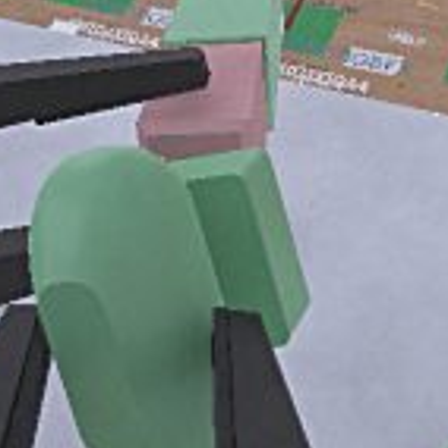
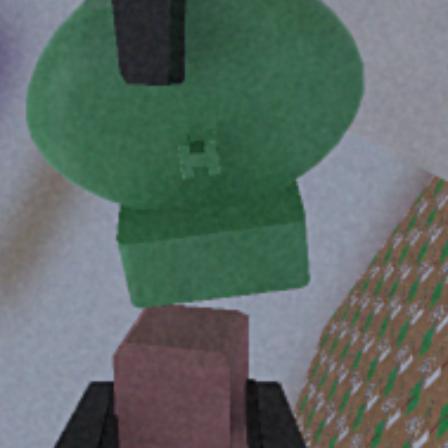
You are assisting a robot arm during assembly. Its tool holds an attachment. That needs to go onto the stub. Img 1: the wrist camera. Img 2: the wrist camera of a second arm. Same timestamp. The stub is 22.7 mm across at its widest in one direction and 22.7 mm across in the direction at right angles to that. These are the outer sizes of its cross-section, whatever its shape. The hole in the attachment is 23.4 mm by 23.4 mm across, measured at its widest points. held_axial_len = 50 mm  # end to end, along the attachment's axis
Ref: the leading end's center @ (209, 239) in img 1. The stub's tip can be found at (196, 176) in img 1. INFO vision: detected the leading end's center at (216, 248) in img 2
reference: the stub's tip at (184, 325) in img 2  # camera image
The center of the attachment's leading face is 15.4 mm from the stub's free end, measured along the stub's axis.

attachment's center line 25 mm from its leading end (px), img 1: (158, 298)
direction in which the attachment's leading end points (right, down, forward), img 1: [0.40, -0.31, 0.86]
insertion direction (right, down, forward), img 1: [0.15, -0.38, 0.91]
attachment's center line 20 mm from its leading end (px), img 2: (202, 156)
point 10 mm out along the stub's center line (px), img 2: (183, 279)
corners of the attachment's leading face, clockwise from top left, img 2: (137, 215), (289, 195), (312, 288), (130, 310)
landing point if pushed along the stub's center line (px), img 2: (216, 320)
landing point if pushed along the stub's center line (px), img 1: (216, 202)
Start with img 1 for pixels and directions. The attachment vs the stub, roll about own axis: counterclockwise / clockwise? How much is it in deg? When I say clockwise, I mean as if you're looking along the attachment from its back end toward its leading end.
13° counterclockwise
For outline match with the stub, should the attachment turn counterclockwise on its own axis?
no
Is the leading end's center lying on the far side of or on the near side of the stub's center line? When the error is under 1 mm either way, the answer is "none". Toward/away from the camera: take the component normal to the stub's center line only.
far side
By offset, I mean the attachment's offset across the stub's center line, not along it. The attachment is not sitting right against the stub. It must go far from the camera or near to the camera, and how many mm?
Near to the camera, by 4.6 mm.
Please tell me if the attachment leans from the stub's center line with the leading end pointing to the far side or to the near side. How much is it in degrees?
1° to the far side
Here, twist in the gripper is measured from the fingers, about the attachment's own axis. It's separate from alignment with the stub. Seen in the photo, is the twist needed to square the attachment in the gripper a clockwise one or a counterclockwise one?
It's a clockwise twist.
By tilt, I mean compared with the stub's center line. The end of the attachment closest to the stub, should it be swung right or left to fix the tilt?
It should be swung left.
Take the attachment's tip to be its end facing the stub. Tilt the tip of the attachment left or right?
Left
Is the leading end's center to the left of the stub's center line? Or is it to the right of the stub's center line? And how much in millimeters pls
4.9 mm right
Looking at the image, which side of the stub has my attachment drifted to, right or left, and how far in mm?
Right, 4.9 mm
